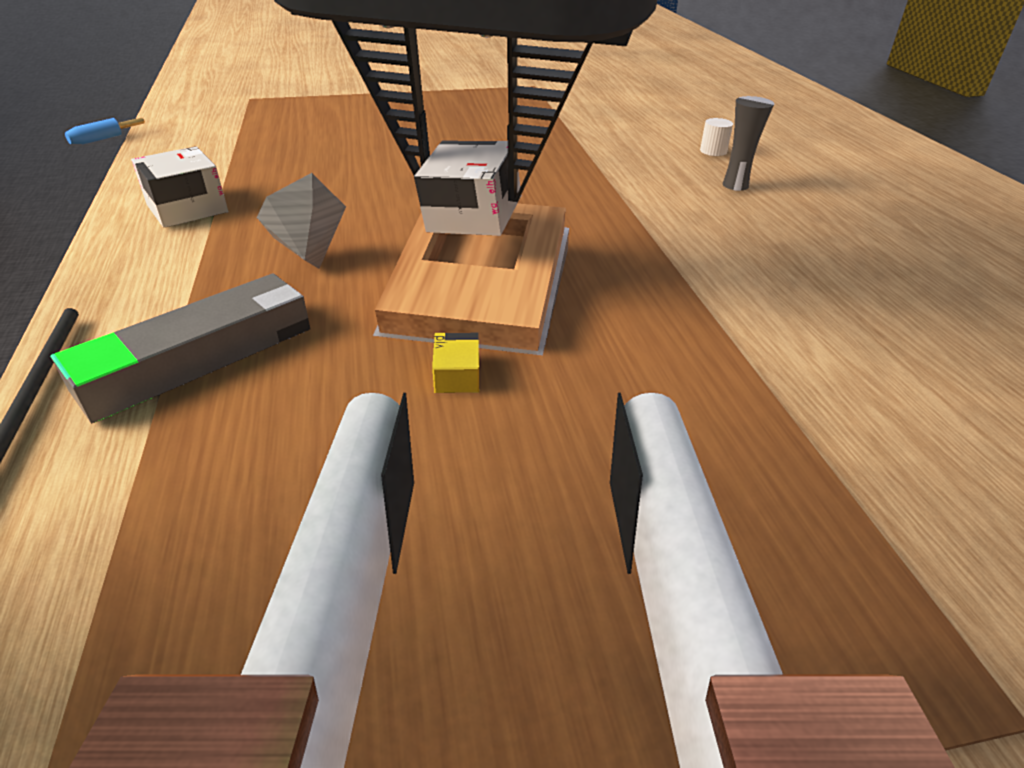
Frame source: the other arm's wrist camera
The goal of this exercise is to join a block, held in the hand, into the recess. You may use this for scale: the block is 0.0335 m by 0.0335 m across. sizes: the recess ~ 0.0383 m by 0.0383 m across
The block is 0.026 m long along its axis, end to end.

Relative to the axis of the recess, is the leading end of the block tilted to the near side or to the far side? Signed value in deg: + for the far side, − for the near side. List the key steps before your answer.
Leading end at [474, 214]
20 mm back along its center line: [467, 171]
If it were straight, that would be at [472, 172]
The difference has a component of 2.0 px to the far side
At about 1.25 px/mm, that's 2.0 / 1.25 = 1.6 mm
Its rear end leans asin(1.6 / 20) = 5° that way, so its leading end points to the near side
So: -5
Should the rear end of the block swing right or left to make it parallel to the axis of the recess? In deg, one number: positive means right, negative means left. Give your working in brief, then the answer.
Leading end at [474, 214]
20 mm back along its center line: [467, 171]
If it were straight, that would be at [472, 172]
The difference has a component of 4.6 px left
At about 2.4 px/mm, that's 4.6 / 2.4 = 1.9 mm
Its rear end leans asin(1.9 / 20) = 5° that way, so its leading end points right
So: 5
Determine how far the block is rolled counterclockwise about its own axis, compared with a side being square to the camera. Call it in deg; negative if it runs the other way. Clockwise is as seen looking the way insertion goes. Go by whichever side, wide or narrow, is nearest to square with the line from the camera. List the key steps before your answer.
Across its leading end, its midline runs from [439, 212] to [511, 215]
Square to the camera, that would run from [437, 220] to [512, 208]
So it's rolled about 22° clockwise
So: -22
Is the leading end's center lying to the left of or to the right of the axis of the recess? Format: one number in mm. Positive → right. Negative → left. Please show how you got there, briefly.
Leading end at [474, 214], recess at [479, 236]
Gap along the axis ≈ 11.3 mm
Pushed straight in, it lands at [476, 236]
Its miss has a component of 3.3 px left
Scale that way ≈ 2.23 px/mm
Offset = 3.3 / 2.23 = 1.5 mm
So: -1.5
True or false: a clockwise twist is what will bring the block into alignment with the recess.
False
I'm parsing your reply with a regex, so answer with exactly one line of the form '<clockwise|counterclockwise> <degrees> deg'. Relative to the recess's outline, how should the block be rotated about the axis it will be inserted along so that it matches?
counterclockwise 5 deg
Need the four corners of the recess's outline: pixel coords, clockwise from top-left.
[447, 209], [528, 216], [514, 266], [426, 257]
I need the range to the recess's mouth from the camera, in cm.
31.4 cm
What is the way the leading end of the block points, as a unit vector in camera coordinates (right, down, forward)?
[0.11, 0.73, 0.68]
